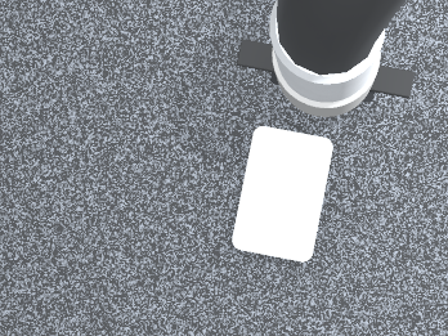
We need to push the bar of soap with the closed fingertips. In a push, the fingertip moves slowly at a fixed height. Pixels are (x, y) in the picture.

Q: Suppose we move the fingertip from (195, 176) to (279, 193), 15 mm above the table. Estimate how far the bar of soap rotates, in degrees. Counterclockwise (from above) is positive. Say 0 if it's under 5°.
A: 0
